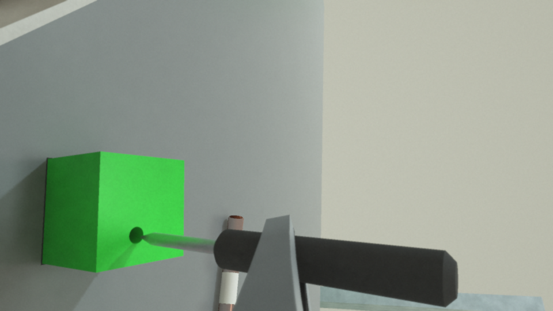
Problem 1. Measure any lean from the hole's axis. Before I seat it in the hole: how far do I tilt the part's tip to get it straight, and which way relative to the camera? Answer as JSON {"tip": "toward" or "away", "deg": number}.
{"tip": "away", "deg": 2}

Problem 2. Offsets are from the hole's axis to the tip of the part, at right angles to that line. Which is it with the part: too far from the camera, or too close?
Too far from the camera, 1.7 mm.

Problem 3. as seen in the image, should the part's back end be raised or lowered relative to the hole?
it should be raised.
